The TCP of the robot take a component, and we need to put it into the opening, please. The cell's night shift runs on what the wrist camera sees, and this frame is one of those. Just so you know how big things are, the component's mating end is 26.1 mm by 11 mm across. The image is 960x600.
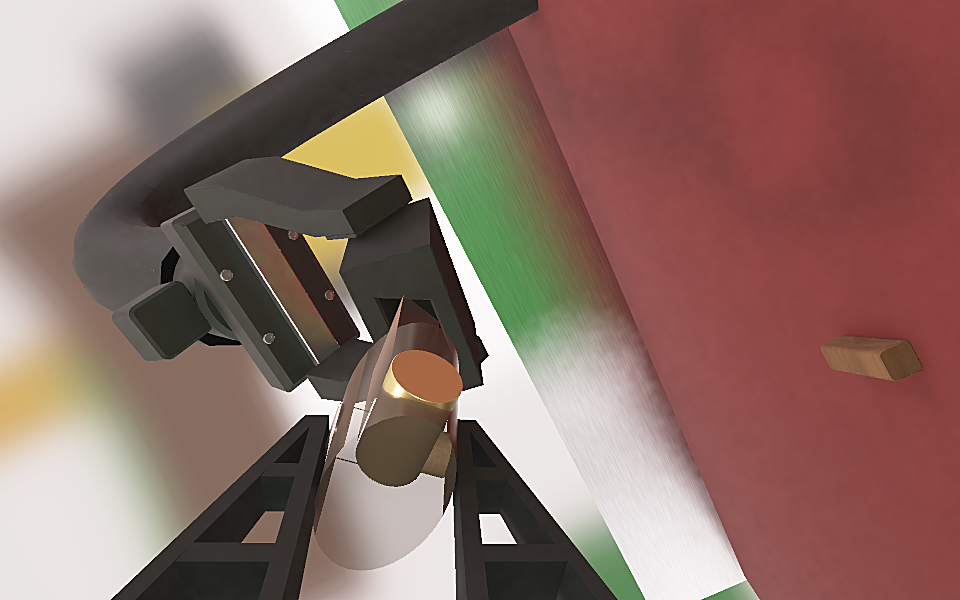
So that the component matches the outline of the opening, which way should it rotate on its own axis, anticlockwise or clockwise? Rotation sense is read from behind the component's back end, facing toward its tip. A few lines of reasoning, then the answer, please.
Across its tip, its midline runs from x=389, y=332 to x=427, y=344
Matched to the opening, that would run from x=389, y=343 to x=427, y=333
So it's rolled about 39° clockwise
Final answer: Anticlockwise
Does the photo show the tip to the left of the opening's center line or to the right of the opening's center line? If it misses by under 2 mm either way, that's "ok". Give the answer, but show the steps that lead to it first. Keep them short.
Tip at x=408, y=338, opening at x=418, y=334
Gap along the axis ≈ 12.3 mm
Pushed straight in, it lands at x=409, y=314
Its miss has a component of 10.1 px to the left
Scale that way ≈ 3.54 px/mm
Offset = 10.1 / 3.54 = 2.9 mm
Final answer: Left
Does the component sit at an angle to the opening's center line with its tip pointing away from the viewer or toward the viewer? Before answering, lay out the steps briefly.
Tip at x=408, y=338
50 mm back along its center line: x=383, y=494
If it were straight, that would be at x=401, y=489
The difference has a component of 5.2 px away from the viewer
At about 3.73 px/mm, that's 5.2 / 3.73 = 1.4 mm
Its back end leans asin(1.4 / 50) = 2° that way, so its tip points toward the viewer
Final answer: Toward
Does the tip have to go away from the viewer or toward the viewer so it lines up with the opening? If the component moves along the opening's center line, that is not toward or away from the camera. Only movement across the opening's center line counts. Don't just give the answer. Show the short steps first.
Tip at x=408, y=338, opening at x=418, y=334
Gap along the axis ≈ 12.3 mm
Pushed straight in, it lands at x=409, y=314
Its miss has a component of 20.2 px toward the viewer
Scale that way ≈ 2.96 px/mm
Offset = 20.2 / 2.96 = 6.8 mm
Final answer: Away
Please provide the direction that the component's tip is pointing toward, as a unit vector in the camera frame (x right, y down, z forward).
[-0.02, -0.52, 0.85]
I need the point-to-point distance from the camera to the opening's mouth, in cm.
16.3 cm
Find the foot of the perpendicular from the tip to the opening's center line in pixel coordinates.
x=418, y=359
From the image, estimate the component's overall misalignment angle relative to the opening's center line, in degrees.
4
